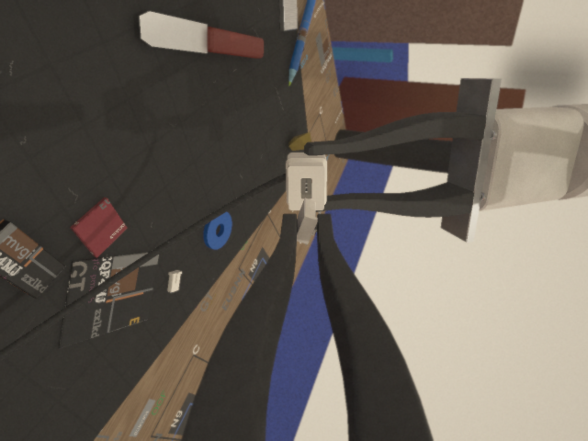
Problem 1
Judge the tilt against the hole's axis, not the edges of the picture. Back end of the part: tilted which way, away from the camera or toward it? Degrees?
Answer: Away from the camera, 7°
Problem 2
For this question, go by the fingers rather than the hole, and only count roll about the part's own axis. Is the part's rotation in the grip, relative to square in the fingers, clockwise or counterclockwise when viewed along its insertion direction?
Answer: Clockwise
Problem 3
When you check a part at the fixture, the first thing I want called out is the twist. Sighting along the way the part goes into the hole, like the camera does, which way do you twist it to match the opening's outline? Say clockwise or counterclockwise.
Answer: counterclockwise
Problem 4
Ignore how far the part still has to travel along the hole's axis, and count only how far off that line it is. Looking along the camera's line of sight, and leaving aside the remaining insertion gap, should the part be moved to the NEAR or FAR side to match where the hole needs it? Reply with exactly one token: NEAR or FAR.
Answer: NEAR
